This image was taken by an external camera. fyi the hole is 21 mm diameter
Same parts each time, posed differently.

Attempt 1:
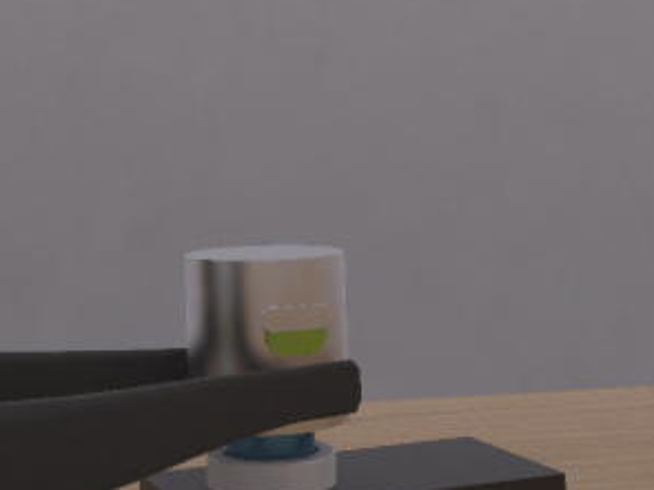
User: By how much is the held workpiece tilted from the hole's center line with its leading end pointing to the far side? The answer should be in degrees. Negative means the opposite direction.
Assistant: +0.2
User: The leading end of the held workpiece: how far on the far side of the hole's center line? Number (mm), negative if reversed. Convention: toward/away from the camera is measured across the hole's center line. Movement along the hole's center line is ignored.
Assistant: 0
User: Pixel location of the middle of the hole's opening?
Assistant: [270, 450]

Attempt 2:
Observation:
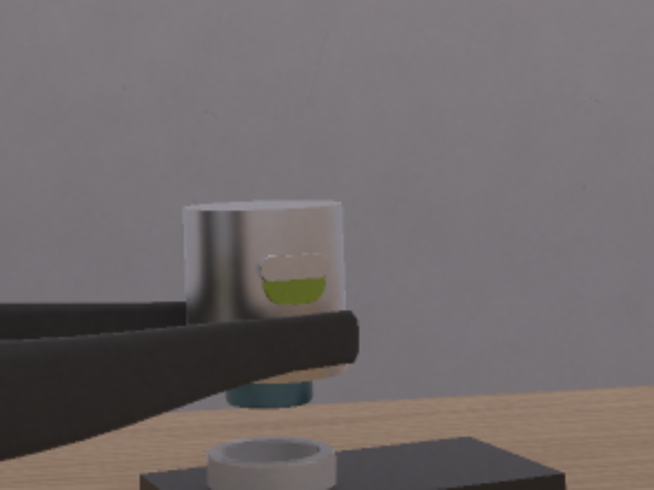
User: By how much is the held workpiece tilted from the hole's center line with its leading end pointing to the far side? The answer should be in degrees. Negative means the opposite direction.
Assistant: 0.0
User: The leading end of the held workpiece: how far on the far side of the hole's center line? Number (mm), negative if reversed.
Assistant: 0
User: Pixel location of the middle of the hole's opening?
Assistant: [270, 450]

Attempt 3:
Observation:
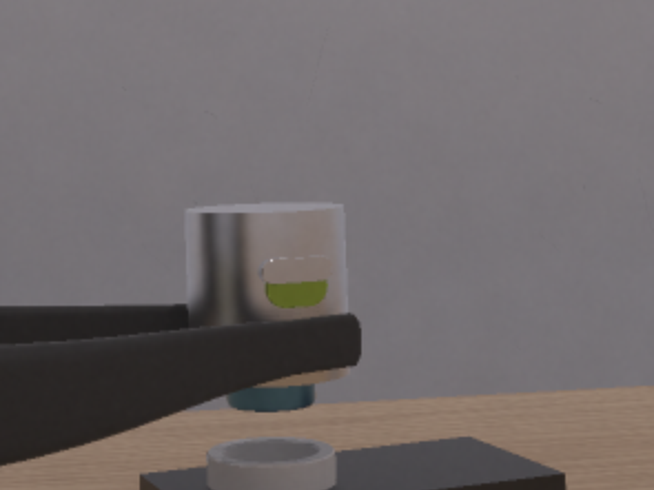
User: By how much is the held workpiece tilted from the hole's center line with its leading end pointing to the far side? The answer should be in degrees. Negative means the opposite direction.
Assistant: 0.0
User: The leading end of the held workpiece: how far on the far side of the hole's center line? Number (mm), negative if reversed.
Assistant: 0
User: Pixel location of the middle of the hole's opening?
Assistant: [270, 450]

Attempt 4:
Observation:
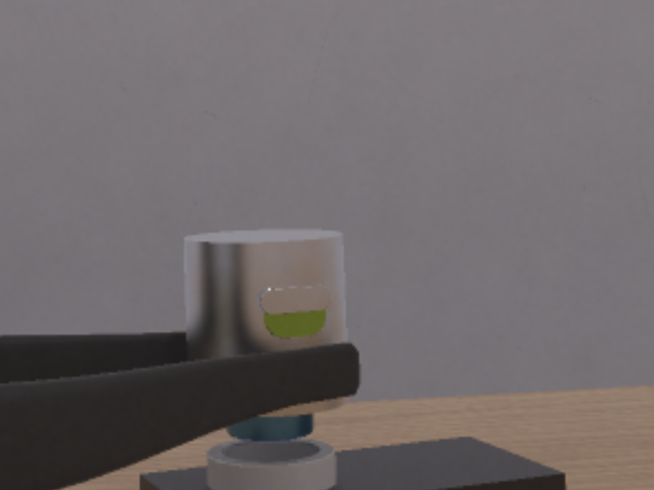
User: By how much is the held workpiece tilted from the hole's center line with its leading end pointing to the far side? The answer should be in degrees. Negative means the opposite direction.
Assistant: 0.0
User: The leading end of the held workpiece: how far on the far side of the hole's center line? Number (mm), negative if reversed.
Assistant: 0
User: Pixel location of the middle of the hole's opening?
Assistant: [270, 450]

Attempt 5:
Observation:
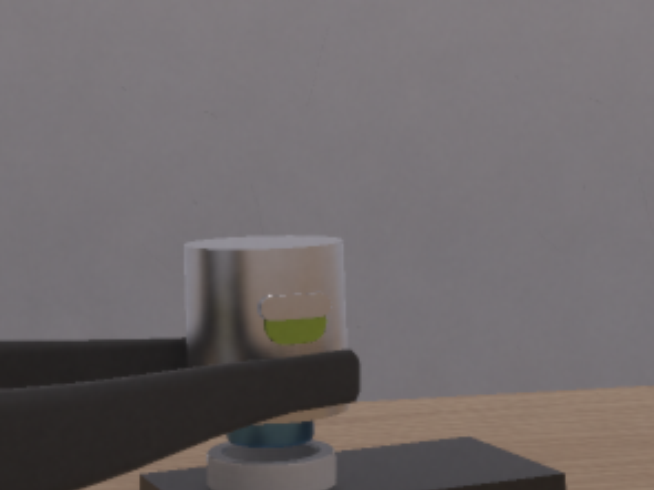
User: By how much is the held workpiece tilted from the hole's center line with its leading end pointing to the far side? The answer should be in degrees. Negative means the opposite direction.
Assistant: 0.0
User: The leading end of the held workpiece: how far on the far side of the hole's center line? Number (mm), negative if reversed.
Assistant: 0
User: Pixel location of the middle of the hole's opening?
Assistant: [270, 450]

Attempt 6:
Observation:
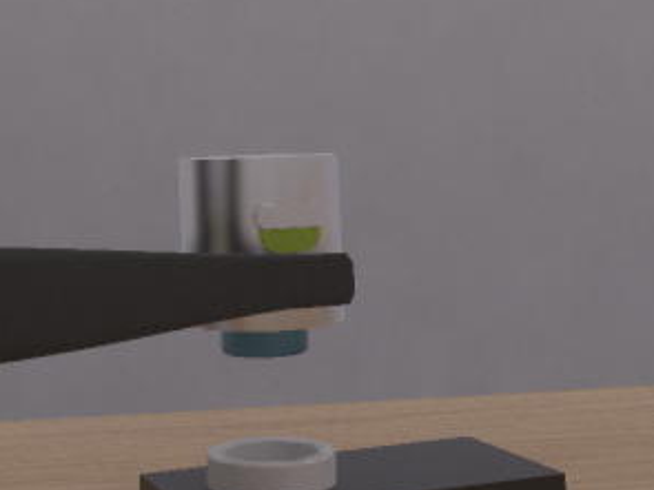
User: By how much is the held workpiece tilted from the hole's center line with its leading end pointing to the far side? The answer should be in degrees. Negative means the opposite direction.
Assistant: -0.1
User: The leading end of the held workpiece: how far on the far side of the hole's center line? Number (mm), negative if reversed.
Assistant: 0
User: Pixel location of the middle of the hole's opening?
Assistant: [270, 450]

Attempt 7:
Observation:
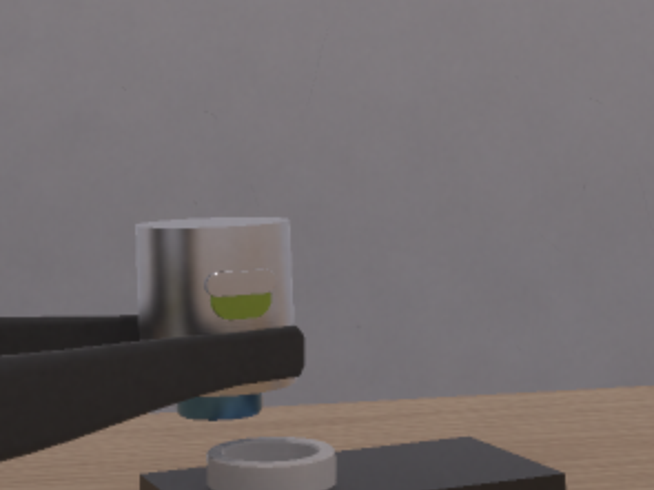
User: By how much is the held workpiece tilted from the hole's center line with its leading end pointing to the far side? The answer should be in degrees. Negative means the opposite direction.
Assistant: -0.3
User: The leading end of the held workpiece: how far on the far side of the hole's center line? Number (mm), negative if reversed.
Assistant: +10
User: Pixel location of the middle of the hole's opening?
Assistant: [270, 450]

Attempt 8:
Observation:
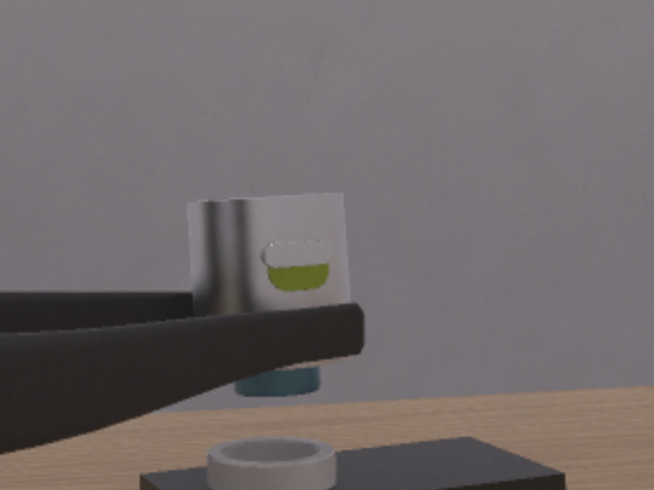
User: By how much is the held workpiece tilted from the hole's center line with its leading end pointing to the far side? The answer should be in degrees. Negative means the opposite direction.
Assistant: -2.5
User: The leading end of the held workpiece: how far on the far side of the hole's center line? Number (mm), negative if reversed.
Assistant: +4
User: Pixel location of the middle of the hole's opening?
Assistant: [270, 450]
